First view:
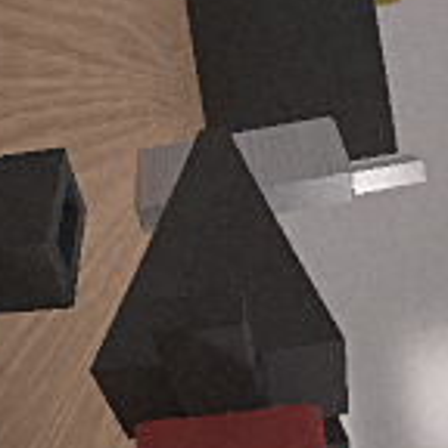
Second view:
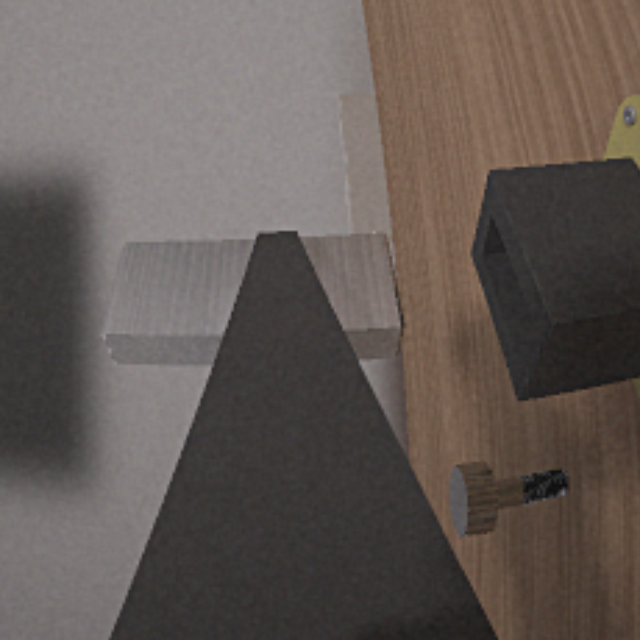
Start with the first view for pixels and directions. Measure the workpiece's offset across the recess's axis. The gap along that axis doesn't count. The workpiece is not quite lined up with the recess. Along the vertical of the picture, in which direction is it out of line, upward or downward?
Upward
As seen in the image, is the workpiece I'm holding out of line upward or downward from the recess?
upward
